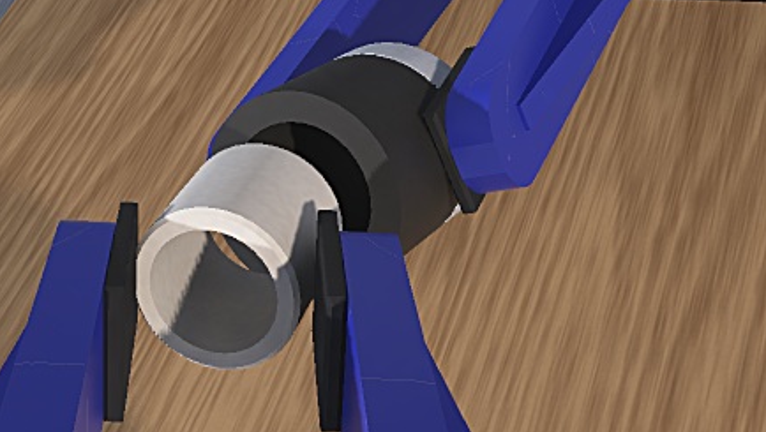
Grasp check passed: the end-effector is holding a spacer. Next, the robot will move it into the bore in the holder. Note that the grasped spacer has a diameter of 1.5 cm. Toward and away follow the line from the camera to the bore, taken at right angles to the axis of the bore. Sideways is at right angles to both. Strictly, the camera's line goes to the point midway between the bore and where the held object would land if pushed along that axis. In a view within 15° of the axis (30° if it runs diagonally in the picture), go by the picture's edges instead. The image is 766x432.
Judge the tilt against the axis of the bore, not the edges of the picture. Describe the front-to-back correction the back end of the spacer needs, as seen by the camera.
Leaning away from the camera

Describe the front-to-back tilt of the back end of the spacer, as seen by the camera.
Leaning toward the camera

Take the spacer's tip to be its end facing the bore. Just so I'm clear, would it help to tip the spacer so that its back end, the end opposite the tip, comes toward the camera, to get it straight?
No

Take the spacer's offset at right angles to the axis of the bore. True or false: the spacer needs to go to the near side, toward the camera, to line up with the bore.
False

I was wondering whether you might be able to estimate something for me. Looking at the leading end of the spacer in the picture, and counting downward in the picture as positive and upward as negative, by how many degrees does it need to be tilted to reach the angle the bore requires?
+11°
